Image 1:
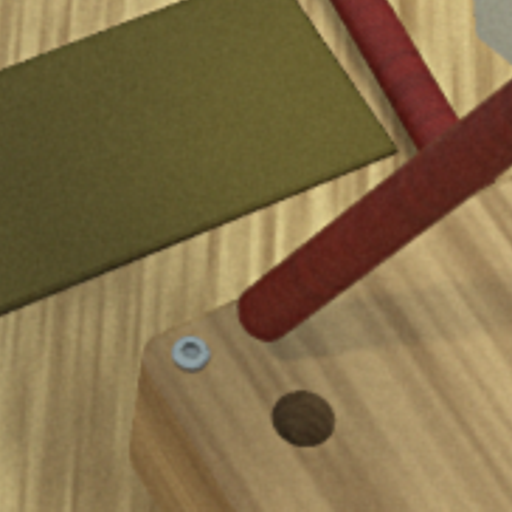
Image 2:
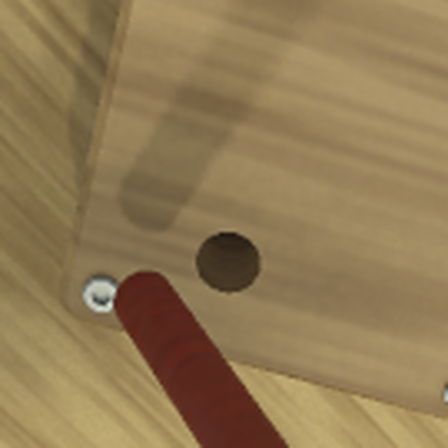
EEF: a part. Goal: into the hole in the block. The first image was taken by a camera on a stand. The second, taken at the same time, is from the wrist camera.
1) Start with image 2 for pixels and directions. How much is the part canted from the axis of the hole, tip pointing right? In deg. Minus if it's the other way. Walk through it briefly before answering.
Tip at (143, 300)
30 mm back along its center line: (223, 417)
If it were straight, that would be at (119, 433)
The difference has a component of 101.0 px right
At about 9.5 px/mm, that's 101.0 / 9.5 = 10.6 mm
Its tail end leans asin(10.6 / 30) = 21° that way, so its tip points left
=> -21
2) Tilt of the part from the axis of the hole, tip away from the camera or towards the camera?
Away
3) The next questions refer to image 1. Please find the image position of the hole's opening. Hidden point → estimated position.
(303, 418)
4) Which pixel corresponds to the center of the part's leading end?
(264, 312)
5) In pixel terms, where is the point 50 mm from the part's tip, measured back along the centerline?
(432, 184)
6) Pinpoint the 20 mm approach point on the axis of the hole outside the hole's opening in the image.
(321, 334)
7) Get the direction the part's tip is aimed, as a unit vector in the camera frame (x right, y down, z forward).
[-0.33, 0.42, 0.84]
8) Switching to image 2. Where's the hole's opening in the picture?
(228, 262)
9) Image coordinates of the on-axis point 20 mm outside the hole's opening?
(220, 340)
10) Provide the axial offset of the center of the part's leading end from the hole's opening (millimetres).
12.5 mm
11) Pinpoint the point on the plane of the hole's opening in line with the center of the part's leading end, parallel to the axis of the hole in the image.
(152, 253)
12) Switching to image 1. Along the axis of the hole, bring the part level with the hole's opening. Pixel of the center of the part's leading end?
(255, 365)
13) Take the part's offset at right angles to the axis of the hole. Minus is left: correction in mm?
7.4 mm
